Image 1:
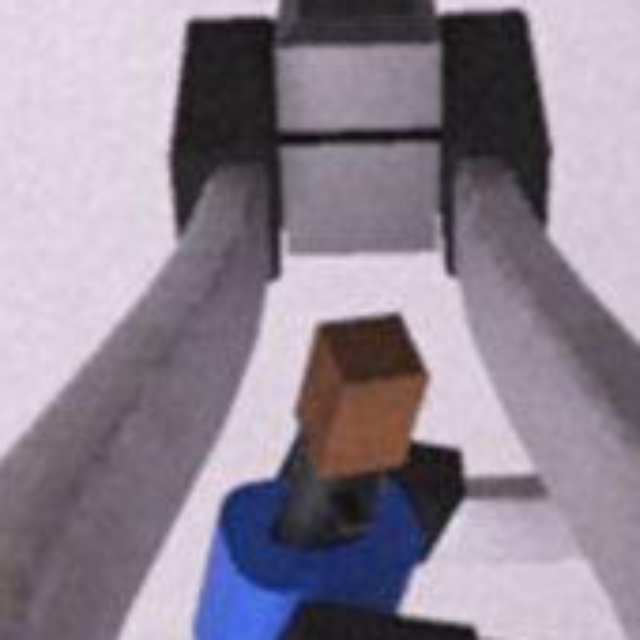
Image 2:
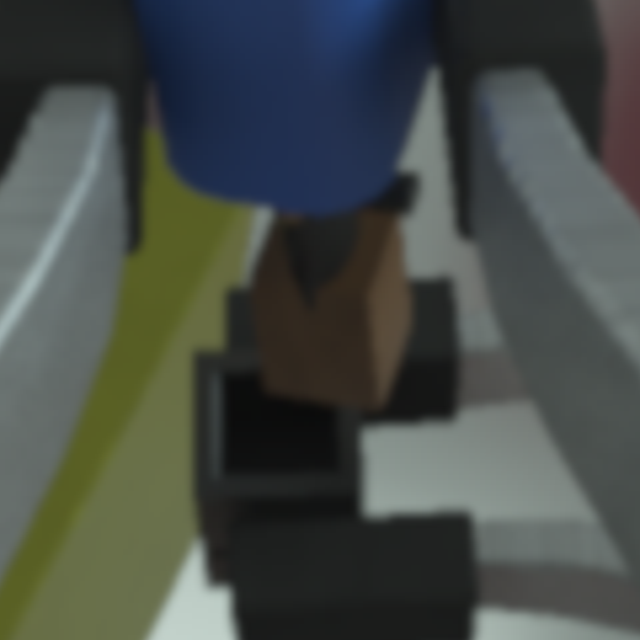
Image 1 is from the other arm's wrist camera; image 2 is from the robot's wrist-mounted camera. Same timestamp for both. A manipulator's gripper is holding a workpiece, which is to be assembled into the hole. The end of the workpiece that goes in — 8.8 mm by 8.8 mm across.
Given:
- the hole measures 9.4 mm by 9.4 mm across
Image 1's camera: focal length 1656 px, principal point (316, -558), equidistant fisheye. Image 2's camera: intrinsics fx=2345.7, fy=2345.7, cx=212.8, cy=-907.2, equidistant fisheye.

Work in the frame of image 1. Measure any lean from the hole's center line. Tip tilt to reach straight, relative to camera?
4° away from the camera.
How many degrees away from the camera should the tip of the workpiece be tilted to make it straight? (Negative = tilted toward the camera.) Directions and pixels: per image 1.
4°
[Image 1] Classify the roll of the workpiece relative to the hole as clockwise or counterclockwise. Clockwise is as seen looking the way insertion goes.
clockwise
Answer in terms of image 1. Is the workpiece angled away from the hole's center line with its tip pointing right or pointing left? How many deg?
11° right
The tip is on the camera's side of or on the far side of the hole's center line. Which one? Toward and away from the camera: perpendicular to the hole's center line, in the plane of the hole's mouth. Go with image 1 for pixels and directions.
camera's side
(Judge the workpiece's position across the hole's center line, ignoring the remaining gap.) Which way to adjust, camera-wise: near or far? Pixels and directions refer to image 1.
Far.
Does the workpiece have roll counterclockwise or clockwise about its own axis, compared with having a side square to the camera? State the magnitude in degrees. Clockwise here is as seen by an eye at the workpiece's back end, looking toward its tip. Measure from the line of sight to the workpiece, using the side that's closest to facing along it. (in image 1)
30° clockwise
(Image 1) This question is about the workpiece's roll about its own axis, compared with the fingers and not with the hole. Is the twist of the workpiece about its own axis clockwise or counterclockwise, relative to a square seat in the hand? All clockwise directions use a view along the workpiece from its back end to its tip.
clockwise
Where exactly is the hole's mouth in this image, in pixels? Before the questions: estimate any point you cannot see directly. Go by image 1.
(361, 207)
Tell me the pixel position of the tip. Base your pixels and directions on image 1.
(373, 347)
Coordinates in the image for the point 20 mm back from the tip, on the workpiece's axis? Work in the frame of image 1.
(338, 467)
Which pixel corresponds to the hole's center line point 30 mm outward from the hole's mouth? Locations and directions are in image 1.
(366, 419)
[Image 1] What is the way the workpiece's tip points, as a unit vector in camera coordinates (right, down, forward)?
[0.16, -0.94, -0.30]
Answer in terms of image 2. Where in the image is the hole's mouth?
(277, 420)
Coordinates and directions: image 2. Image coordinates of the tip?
(340, 358)
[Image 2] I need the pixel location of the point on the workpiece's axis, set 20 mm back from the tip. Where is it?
(319, 197)
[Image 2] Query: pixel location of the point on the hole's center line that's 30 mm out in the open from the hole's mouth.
(267, 258)
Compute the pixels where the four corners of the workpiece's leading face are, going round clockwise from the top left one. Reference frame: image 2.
(302, 307), (408, 324), (379, 411), (270, 391)
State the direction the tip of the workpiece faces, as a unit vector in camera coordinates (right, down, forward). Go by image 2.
[0.11, 0.91, 0.40]
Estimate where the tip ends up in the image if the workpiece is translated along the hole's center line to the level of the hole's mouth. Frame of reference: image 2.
(340, 427)
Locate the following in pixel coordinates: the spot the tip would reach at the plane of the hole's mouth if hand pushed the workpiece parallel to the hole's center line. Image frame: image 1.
(372, 241)
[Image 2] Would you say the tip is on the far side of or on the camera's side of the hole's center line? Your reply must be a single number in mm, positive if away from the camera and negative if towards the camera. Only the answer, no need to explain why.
-0.9
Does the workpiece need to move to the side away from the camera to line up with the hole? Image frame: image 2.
Yes
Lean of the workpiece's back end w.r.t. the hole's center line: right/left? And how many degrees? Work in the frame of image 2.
4° left
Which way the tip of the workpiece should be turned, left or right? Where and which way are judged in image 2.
It should be turned to the left.
